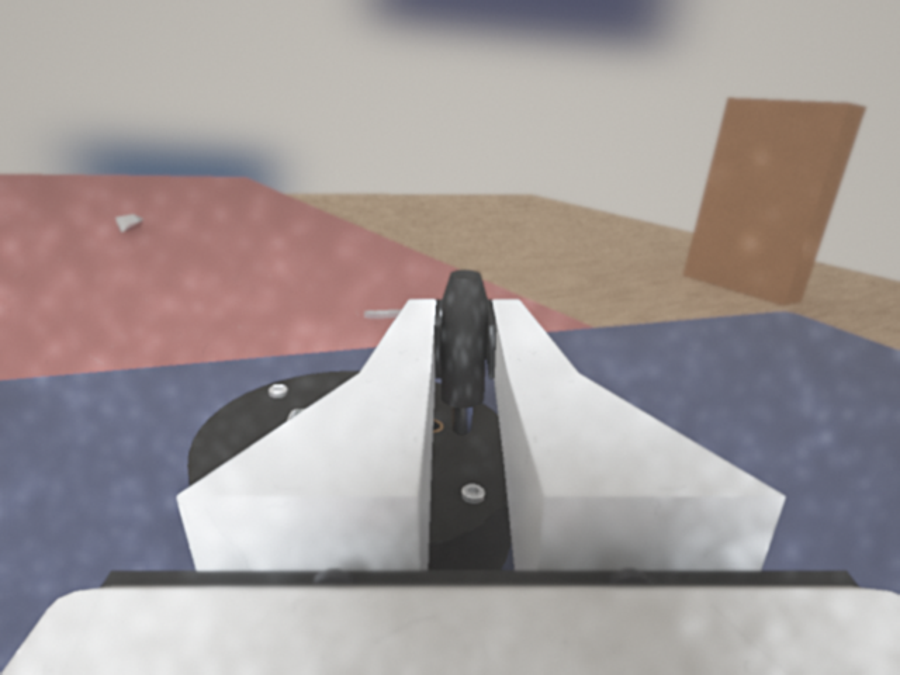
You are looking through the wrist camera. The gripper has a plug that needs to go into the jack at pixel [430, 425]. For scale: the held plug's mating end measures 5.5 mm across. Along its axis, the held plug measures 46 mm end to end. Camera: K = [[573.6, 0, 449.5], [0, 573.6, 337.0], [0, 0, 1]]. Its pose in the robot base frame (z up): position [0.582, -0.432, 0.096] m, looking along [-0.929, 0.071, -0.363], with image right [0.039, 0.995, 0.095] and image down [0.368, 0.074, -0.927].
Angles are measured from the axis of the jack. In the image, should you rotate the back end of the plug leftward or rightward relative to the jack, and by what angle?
Rightward, 5°

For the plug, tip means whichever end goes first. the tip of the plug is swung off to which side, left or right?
right

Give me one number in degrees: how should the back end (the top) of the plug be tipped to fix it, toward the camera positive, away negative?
-3°

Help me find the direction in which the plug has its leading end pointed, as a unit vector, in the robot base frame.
[-0.05, 0.08, -1.00]

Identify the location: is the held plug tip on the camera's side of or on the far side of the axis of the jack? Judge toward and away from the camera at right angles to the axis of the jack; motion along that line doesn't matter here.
camera's side

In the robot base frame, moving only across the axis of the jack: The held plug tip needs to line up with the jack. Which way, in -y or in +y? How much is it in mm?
-y, 8 mm

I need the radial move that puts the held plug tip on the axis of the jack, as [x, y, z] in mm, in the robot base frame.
[-8.9, -8.3, 0.0]

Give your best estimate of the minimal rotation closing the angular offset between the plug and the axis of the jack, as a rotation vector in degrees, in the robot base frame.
[-5, -3, 0]

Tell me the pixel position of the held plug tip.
(461, 431)

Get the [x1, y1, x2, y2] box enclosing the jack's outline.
[420, 420, 440, 430]

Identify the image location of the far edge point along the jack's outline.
(431, 420)

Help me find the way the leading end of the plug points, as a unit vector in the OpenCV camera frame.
[-0.01, 0.91, 0.41]

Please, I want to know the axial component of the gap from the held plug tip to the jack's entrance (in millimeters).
4 mm

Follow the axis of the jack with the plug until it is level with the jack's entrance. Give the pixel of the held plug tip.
(460, 443)

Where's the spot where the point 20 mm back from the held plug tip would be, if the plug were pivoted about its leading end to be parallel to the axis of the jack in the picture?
(469, 365)

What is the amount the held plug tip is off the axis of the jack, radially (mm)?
12 mm
